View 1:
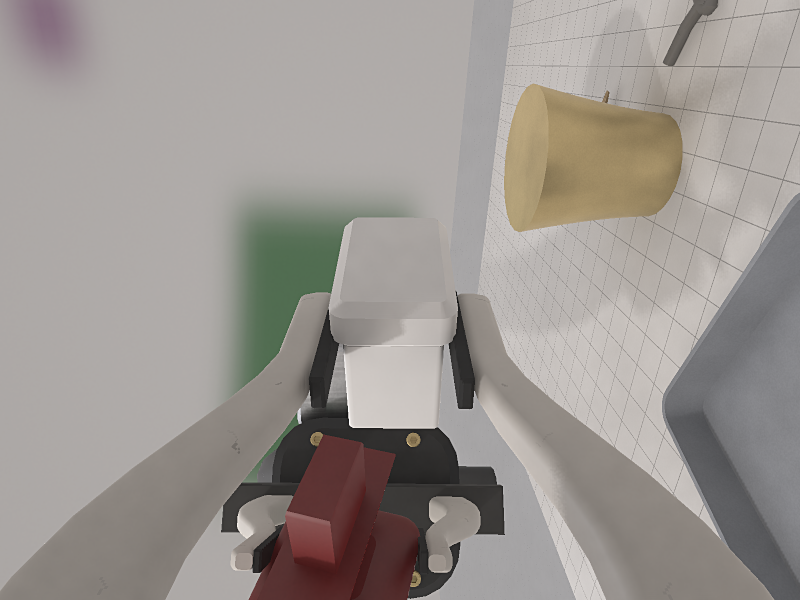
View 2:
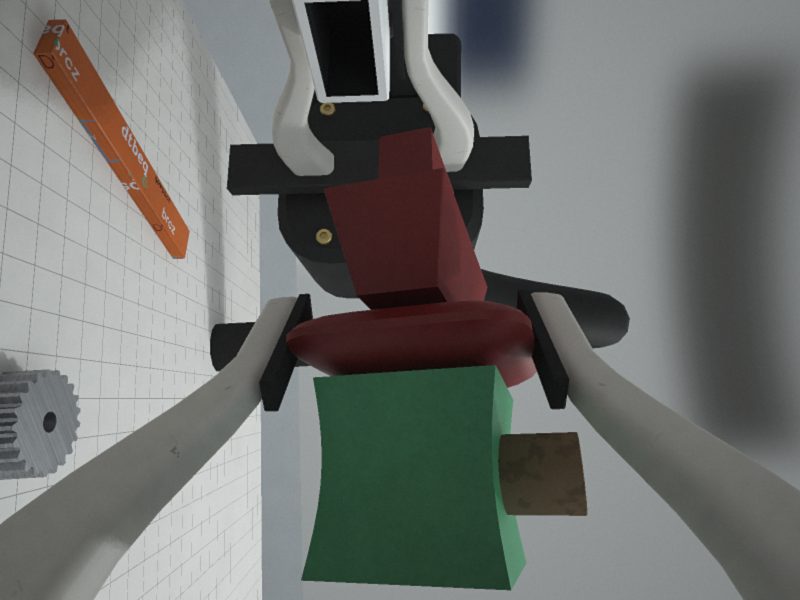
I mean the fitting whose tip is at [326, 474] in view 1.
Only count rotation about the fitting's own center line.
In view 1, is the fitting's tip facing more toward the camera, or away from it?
Toward
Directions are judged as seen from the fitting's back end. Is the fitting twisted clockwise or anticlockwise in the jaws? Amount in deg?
Anticlockwise, 14 deg
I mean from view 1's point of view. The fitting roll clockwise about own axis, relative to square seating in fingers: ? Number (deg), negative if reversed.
14
